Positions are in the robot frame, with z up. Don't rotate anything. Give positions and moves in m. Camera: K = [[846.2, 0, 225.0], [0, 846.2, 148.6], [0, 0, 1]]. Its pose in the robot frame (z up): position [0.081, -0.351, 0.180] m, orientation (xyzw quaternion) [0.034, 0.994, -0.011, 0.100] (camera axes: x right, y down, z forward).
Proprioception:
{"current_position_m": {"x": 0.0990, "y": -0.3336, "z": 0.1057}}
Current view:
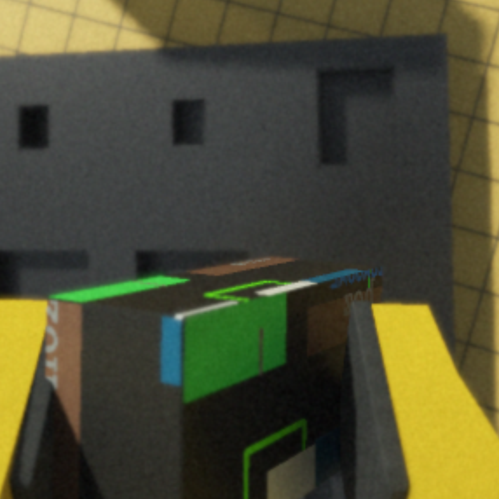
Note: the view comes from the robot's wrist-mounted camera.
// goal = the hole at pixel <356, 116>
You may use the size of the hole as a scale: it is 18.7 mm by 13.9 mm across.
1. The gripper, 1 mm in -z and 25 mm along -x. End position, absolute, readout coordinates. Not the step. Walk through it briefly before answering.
Now at {"x": 0.0990, "y": -0.3336, "z": 0.1057}
Move by {"x": -0.0250, "y": 0.0000, "z": -0.0010}
x: 0.0990 - 0.0250 = 0.0740
y: -0.3336 + 0.0000 = -0.3336
z: 0.1057 - 0.0010 = 0.1047
Final answer: {"x": 0.0740, "y": -0.3336, "z": 0.1047}

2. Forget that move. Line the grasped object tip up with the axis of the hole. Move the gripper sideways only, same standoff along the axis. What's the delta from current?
{"x": -0.0015, "y": -0.0280, "z": 0.0000}
